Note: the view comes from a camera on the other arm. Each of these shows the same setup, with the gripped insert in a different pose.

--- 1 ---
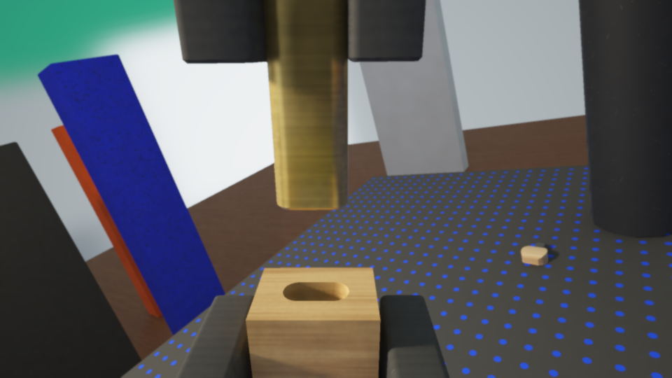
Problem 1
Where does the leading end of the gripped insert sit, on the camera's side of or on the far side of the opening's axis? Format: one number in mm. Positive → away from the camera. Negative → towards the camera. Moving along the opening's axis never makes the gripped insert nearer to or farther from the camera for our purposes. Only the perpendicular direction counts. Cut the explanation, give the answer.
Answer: 0.0

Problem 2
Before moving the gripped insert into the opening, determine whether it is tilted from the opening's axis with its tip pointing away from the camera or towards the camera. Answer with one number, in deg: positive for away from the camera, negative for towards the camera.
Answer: 0

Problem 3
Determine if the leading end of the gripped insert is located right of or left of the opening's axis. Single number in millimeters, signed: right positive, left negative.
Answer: 0.0

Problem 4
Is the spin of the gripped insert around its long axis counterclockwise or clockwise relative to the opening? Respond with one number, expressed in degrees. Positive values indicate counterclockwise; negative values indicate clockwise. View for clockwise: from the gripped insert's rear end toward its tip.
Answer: 0
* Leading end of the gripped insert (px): (312, 204)
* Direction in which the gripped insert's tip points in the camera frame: [0.01, 0.94, 0.34]

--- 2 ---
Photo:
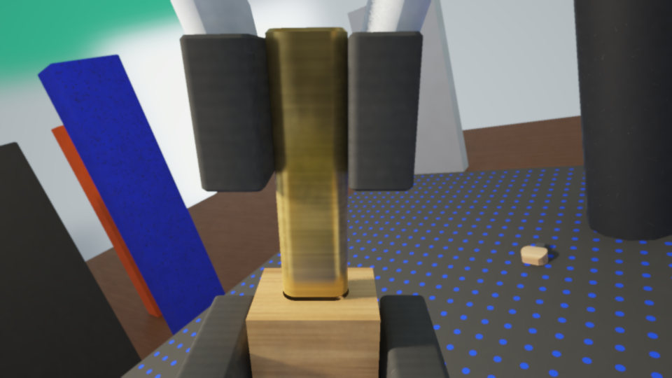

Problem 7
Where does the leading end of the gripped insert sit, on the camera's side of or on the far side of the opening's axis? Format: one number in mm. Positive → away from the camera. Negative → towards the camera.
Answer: 0.0

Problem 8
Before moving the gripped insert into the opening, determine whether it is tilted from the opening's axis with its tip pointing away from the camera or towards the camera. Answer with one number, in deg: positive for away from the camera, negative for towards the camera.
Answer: 0

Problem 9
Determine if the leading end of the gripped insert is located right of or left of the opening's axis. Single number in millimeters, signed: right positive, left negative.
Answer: 0.0

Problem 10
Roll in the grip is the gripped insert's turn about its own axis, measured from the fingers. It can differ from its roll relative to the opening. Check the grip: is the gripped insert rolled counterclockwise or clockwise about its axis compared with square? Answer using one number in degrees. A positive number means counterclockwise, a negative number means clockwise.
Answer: 0

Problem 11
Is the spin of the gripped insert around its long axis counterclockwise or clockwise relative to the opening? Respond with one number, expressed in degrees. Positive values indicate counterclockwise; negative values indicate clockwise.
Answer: 0
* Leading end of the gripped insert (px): (315, 290)
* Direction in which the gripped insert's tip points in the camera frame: [0.01, 0.94, 0.34]

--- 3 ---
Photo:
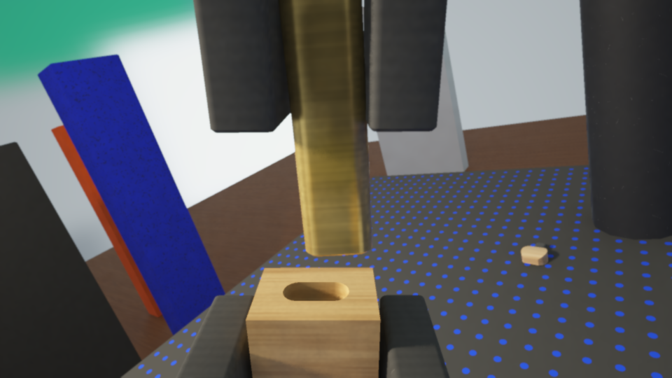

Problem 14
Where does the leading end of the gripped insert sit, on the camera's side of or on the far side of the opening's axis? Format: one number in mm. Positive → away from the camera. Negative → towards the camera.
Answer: +0.4

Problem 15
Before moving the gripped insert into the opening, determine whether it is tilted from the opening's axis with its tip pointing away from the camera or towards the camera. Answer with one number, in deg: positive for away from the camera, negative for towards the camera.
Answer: -1

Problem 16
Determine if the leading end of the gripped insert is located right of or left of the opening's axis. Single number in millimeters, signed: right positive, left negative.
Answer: +4.3

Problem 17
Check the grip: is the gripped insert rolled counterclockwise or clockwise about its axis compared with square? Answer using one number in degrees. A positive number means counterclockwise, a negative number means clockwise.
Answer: 0

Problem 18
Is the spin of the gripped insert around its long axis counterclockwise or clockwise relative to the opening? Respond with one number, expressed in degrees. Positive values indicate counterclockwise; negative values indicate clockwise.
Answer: 0
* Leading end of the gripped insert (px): (339, 249)
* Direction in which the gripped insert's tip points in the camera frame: [0.07, 0.94, 0.33]

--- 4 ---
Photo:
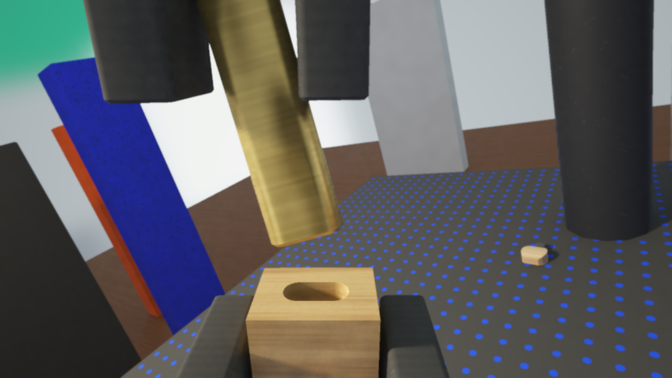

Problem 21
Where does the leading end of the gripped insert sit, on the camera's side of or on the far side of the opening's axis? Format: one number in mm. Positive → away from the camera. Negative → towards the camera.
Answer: -4.6

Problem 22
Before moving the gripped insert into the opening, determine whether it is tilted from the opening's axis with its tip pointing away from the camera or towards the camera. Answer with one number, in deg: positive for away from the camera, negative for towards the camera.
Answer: -14

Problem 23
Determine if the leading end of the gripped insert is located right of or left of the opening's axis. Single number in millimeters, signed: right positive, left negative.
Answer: -0.9

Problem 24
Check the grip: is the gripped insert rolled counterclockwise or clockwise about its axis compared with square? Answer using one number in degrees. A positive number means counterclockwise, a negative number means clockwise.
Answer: -3

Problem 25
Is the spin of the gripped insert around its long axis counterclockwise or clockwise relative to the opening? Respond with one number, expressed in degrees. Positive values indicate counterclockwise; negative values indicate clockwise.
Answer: +1
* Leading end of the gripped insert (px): (308, 236)
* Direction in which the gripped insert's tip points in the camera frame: [0.27, 0.95, 0.13]

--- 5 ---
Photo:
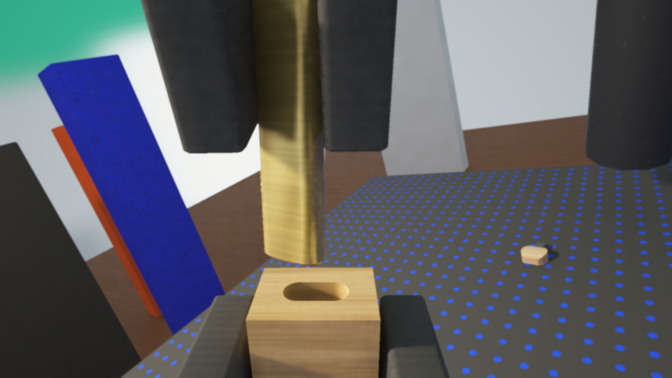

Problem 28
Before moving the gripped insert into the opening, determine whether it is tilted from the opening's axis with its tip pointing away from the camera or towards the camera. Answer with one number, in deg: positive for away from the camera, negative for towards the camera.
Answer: -6

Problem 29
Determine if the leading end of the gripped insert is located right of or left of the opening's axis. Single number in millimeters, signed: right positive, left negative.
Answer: -3.5

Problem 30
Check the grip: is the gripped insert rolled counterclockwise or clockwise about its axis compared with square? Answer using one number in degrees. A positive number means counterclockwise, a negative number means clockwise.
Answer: -29

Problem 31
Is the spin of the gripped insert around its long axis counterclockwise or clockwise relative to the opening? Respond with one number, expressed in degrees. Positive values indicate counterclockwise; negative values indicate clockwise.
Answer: -29
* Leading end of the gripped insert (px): (294, 256)
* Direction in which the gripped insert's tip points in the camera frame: [0.00, 0.97, 0.25]

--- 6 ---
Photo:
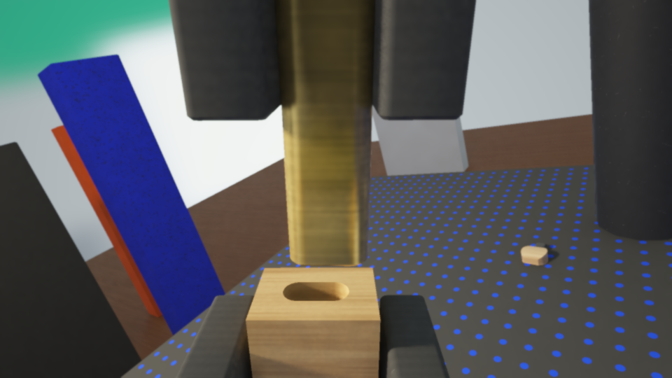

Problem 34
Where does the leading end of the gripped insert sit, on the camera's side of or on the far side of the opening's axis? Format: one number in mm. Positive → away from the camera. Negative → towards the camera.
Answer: -7.9

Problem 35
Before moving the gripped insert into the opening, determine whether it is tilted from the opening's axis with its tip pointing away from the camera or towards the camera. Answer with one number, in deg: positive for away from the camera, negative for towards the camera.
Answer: +1

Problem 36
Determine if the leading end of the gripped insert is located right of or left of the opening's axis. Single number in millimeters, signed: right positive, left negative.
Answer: +2.3

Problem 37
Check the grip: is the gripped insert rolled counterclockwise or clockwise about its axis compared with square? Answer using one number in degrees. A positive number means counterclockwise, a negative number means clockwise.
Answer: 0

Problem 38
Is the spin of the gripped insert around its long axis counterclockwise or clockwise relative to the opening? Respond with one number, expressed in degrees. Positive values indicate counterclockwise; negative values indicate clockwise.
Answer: 0
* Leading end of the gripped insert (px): (329, 258)
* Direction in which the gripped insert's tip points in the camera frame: [0.01, 0.93, 0.36]

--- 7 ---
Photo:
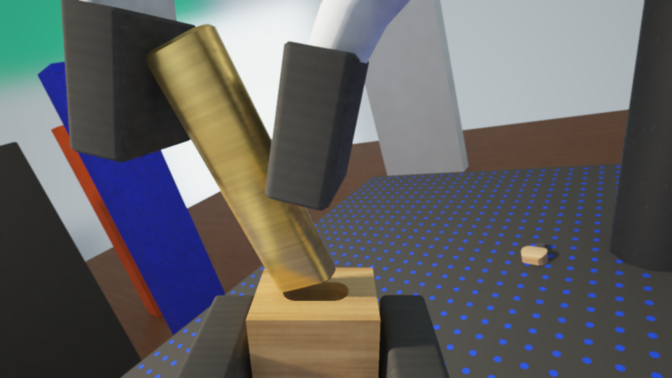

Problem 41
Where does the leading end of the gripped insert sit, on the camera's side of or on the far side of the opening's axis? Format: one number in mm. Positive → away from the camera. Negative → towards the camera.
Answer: +0.5

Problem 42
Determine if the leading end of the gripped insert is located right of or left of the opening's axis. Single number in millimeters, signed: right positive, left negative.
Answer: -1.4

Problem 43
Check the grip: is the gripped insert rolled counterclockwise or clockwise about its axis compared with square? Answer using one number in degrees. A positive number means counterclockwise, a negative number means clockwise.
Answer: +2

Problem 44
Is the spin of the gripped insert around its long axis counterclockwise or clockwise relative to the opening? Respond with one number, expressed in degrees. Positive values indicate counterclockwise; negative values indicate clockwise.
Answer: -9
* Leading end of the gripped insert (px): (307, 280)
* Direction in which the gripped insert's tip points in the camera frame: [0.39, 0.86, 0.33]
